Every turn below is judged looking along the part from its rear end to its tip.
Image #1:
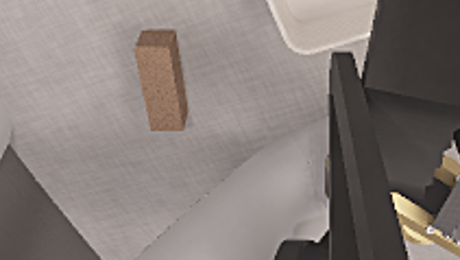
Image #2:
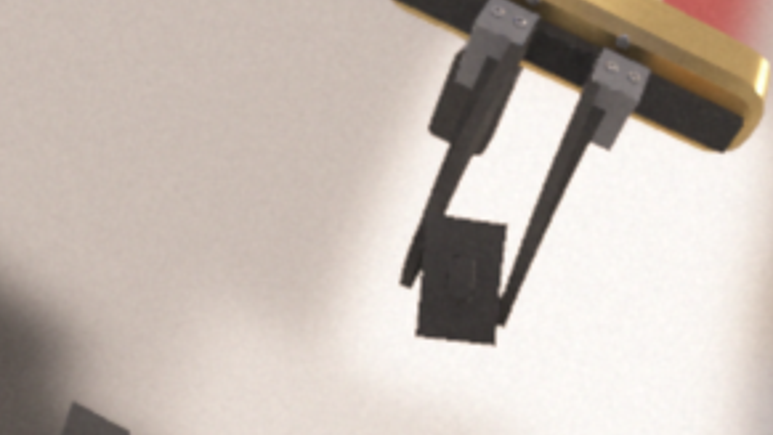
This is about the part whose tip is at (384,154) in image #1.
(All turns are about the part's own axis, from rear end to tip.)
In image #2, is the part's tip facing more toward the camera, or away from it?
toward

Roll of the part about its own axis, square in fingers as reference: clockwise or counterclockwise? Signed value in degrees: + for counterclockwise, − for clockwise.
-15
